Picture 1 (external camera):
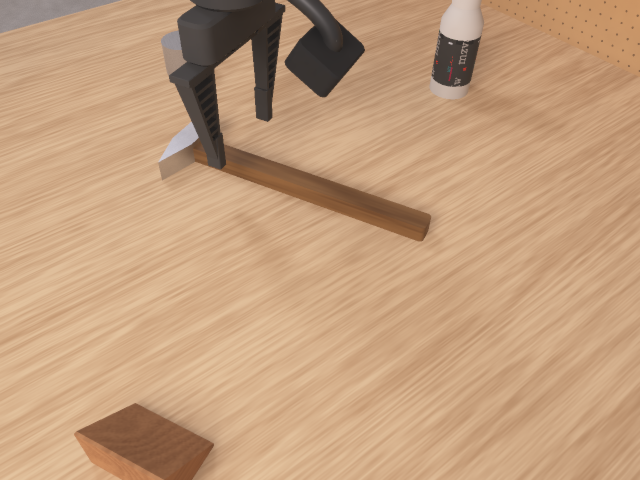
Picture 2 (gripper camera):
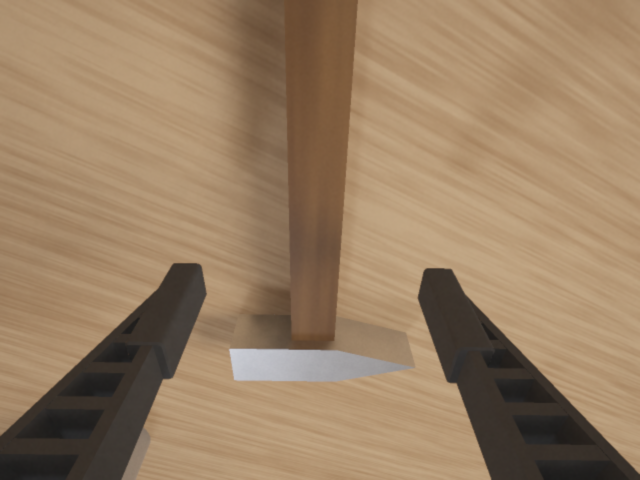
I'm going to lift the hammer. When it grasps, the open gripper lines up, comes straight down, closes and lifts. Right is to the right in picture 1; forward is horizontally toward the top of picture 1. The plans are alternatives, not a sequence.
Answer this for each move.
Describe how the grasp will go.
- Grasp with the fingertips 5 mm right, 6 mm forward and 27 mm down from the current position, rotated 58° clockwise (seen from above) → A finger hits the hammer on the way in.
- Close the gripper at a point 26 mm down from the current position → It's held firmly, and lifts cleanly.
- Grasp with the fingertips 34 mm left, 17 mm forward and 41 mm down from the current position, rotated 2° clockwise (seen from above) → A finger hits the table on the way in.
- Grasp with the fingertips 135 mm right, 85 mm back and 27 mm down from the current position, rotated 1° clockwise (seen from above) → It swings in the fingers, since they grip too far from its center of mass.
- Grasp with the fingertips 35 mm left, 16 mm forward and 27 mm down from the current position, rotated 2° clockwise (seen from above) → It's held firmly, and lifts cleanly.
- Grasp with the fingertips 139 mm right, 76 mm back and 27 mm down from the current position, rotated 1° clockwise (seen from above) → It swings in the fingers, since they grip too far from its center of mass.
